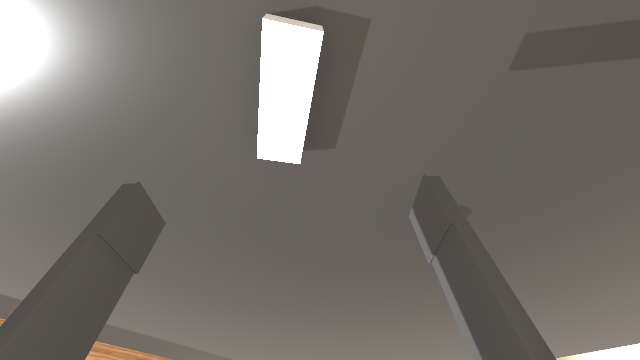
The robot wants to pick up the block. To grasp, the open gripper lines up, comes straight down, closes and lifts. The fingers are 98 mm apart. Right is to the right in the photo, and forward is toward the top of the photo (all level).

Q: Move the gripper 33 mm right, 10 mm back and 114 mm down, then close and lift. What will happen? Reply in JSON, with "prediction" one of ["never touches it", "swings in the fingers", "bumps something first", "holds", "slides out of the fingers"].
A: {"prediction": "bumps something first"}

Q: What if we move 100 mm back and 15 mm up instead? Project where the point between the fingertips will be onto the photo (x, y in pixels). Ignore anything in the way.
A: [299, 337]

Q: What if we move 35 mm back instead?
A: [293, 252]
